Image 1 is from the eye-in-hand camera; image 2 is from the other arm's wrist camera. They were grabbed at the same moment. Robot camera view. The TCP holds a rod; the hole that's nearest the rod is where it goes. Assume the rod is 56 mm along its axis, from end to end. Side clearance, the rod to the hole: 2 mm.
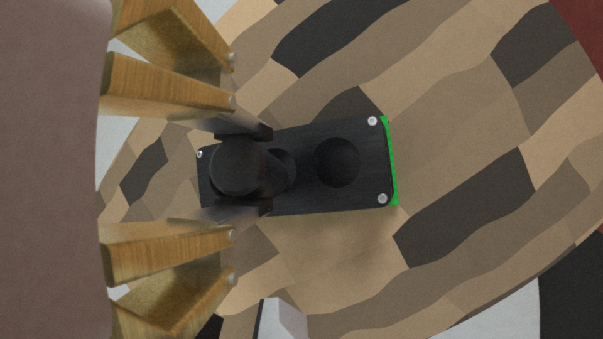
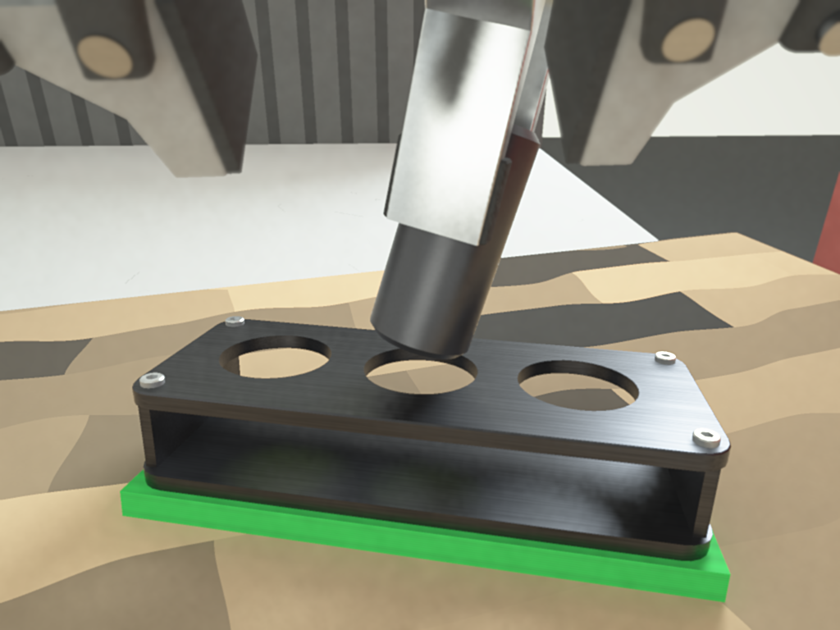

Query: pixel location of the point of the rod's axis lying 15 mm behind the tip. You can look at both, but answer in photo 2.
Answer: x=435, y=285
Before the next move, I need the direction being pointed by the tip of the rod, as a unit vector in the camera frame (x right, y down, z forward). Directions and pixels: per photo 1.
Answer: [0.13, 0.13, 0.98]
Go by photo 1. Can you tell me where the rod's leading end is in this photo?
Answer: x=267, y=178
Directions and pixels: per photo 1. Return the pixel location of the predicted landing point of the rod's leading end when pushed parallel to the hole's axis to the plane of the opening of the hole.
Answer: x=275, y=177
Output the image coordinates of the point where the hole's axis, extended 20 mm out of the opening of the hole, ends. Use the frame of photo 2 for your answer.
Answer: x=422, y=297
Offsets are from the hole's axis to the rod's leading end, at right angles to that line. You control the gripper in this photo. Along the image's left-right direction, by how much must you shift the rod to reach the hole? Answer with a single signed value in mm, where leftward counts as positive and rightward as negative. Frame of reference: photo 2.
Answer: -1.1 mm
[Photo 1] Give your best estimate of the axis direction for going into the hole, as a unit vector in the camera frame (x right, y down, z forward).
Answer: [0.37, 0.00, 0.93]
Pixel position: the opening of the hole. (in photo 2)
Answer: x=420, y=368
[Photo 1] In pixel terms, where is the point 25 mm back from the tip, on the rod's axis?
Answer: x=256, y=173
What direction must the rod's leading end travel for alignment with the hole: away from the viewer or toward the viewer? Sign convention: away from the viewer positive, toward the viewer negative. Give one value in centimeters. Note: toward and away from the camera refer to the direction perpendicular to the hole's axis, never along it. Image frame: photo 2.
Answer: +0.41
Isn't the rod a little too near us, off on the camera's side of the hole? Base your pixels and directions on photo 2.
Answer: Yes
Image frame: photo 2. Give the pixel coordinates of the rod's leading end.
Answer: x=417, y=339
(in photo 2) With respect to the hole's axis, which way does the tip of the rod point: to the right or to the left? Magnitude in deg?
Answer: 16 degrees left
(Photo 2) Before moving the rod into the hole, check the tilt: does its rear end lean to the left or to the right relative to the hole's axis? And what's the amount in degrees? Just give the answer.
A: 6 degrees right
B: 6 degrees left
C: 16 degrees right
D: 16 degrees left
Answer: C
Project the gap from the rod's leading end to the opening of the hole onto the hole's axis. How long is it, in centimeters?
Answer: 0.98 cm
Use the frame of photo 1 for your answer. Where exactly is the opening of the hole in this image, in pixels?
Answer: x=274, y=171
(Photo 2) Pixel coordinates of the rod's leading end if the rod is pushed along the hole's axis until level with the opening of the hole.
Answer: x=416, y=374
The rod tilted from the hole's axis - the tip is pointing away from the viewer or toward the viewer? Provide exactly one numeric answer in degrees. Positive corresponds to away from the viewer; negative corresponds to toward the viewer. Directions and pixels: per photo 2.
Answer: -3
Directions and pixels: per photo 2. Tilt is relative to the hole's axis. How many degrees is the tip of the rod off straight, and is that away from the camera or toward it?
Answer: 3°, toward the camera
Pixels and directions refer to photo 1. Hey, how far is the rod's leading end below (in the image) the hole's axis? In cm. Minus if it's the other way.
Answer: +0.43
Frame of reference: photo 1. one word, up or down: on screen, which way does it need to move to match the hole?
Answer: up
